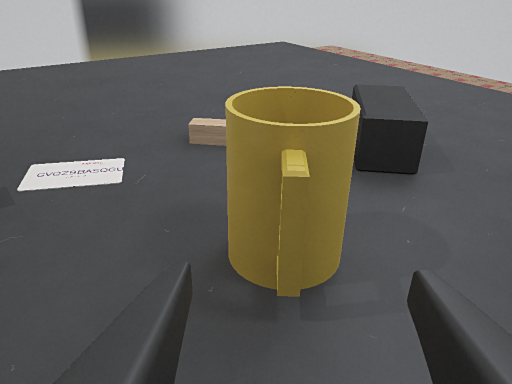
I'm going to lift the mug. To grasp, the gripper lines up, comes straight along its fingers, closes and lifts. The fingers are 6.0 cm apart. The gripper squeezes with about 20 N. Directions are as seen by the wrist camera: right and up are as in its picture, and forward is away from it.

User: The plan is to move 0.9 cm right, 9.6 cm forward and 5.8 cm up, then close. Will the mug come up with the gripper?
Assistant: No

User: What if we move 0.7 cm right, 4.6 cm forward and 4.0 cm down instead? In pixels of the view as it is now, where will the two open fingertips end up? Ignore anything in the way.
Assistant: (229, 358) and (386, 364)

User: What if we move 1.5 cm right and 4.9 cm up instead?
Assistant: (246, 102) and (465, 108)

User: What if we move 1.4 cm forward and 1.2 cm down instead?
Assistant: (198, 308) and (393, 316)

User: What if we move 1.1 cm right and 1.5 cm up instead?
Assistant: (231, 226) and (450, 233)

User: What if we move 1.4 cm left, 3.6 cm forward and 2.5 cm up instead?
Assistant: (168, 189) and (335, 194)

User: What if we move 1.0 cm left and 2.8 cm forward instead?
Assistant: (175, 262) and (351, 268)

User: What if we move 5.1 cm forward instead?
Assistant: (210, 252) and (362, 257)
